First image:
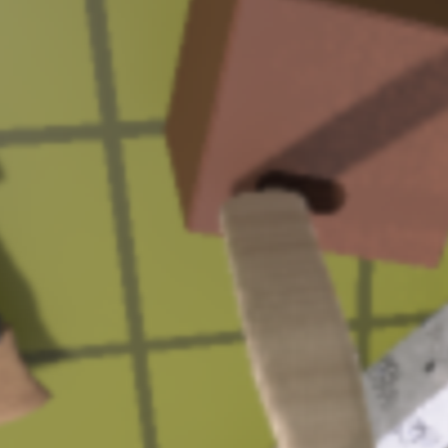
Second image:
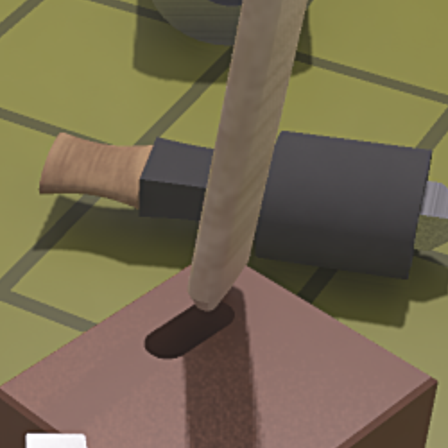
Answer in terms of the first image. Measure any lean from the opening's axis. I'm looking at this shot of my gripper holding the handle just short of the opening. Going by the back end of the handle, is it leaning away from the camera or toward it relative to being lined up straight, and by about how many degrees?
Toward the camera, 6°
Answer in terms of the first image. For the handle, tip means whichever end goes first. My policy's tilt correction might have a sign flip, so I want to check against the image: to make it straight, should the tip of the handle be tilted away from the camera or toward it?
The tip should be tilted toward the camera.
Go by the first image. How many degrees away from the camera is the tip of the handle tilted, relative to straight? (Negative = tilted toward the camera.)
6°
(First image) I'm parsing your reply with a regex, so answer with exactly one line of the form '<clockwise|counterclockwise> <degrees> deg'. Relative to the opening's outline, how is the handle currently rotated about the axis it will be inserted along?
counterclockwise 18 deg
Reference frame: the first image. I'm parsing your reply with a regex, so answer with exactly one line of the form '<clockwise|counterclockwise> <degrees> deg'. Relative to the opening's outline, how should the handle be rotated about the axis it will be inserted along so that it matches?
clockwise 18 deg
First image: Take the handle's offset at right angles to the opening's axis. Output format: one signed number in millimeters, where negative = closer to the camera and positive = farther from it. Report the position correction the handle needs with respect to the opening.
2.1
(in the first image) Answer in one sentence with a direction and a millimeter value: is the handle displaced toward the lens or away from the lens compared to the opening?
It is displaced 2.1 mm toward the lens.
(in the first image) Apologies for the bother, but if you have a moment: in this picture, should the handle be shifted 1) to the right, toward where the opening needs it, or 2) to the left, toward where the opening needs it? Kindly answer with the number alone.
1
